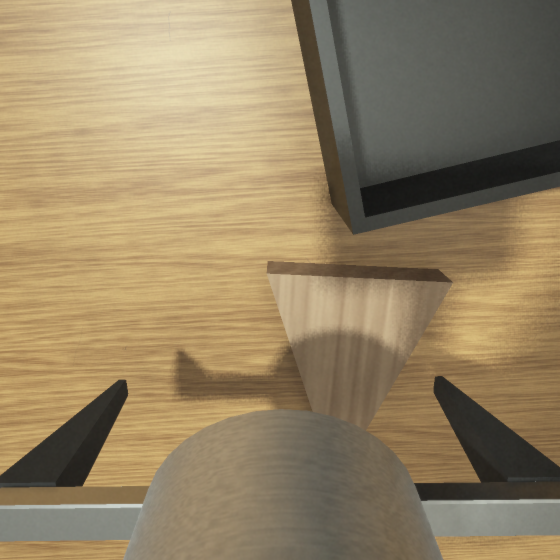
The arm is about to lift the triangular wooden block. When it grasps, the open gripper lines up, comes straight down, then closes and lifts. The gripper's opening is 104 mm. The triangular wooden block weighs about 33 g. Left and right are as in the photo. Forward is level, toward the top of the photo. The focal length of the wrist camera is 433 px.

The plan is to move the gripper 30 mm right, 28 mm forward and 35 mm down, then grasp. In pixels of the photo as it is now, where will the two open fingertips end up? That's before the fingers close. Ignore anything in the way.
[225, 274] and [489, 271]

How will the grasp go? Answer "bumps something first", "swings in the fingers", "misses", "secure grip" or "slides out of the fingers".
secure grip

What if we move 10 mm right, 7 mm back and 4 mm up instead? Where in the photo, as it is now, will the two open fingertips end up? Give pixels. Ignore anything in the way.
[154, 409] and [463, 406]

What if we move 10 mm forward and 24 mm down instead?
[145, 328] and [415, 325]

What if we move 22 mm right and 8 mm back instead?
[194, 407] and [494, 404]

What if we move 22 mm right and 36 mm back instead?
[199, 471] and [482, 468]

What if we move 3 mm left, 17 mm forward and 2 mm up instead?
[109, 344] and [433, 340]

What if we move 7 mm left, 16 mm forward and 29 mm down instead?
[129, 308] and [396, 305]
